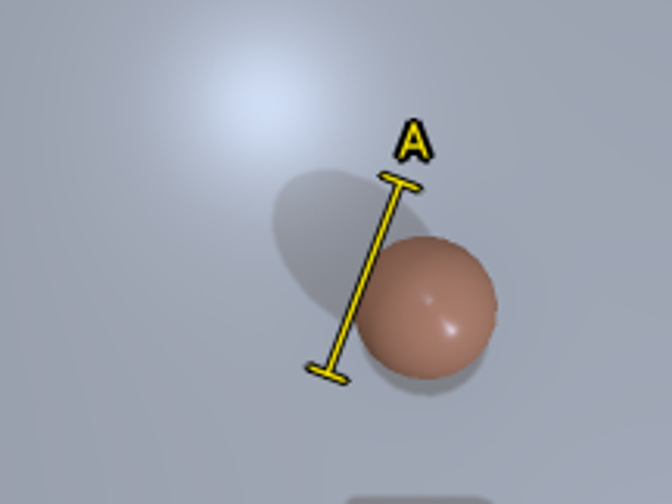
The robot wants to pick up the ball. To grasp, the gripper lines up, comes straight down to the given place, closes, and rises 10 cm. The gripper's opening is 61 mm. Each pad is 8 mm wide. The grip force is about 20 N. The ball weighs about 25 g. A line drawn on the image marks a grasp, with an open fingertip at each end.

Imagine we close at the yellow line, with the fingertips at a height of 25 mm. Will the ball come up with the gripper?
No.
